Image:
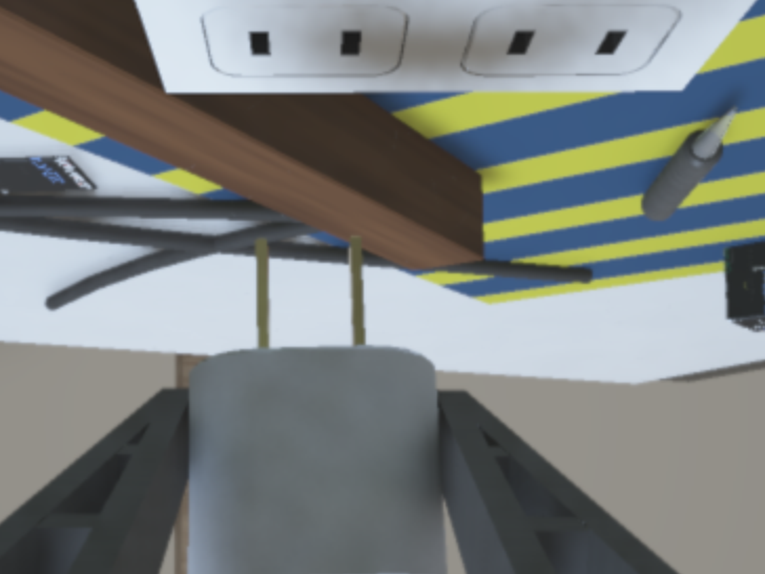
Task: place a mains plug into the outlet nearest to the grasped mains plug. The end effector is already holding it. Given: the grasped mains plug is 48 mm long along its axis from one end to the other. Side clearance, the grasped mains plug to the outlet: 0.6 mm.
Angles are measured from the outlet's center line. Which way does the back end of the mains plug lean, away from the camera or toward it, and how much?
Toward the camera, 9 degrees.
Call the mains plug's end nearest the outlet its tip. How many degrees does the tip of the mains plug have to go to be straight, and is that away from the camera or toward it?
9°, toward the camera
